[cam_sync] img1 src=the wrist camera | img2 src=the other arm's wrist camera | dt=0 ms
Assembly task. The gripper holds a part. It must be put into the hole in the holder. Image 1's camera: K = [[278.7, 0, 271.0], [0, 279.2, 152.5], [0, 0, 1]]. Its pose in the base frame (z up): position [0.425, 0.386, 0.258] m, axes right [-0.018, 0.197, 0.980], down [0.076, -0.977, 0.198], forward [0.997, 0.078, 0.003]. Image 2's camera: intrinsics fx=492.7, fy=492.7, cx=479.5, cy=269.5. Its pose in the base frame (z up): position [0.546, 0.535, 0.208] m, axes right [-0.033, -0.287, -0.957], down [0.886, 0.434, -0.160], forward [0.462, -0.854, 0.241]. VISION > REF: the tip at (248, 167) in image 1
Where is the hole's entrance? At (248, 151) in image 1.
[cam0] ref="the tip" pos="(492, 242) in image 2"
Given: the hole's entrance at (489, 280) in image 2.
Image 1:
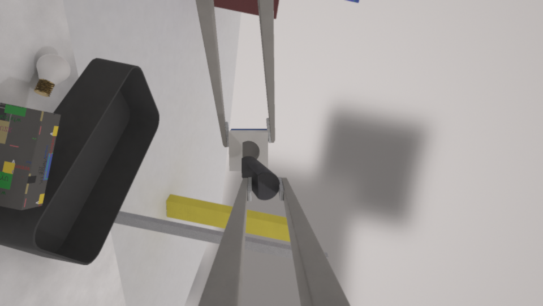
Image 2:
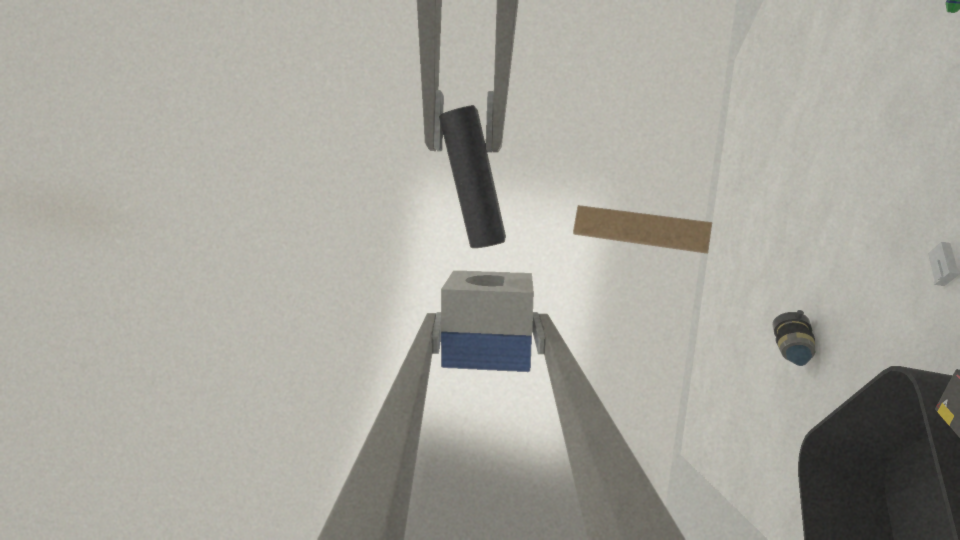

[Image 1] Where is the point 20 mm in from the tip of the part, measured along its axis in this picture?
(255, 174)
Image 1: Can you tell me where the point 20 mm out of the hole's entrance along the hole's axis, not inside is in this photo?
(247, 157)
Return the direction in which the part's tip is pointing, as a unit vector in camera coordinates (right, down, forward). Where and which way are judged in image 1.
[-0.30, -0.18, 0.94]
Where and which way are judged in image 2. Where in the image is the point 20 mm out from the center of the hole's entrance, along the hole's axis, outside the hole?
(491, 219)
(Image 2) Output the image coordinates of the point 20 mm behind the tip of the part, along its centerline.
(479, 183)
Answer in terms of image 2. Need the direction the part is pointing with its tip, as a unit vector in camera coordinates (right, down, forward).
[0.23, 0.96, 0.19]
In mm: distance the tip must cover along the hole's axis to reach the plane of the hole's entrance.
11 mm
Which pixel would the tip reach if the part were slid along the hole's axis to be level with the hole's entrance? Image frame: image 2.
(492, 274)
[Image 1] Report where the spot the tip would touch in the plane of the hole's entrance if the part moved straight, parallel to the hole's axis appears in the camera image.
(248, 163)
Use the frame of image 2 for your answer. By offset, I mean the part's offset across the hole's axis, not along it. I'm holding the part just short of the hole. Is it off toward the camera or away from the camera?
It's off away from the camera.
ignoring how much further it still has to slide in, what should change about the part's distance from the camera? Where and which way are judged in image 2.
make it closer
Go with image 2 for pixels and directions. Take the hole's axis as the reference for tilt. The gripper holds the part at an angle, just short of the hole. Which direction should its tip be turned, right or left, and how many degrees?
Left, 14 degrees
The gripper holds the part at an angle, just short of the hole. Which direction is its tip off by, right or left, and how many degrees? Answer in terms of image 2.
Right, 14 degrees
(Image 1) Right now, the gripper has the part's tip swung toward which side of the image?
Left
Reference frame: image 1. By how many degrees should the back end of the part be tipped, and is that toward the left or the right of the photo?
14°, toward the left.
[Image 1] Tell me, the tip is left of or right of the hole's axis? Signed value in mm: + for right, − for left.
0
